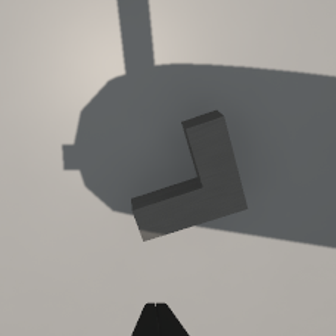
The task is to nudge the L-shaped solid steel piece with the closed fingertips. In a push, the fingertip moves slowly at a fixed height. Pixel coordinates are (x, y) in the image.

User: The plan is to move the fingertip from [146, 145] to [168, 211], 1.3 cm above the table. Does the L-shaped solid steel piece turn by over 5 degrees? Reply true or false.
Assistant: true
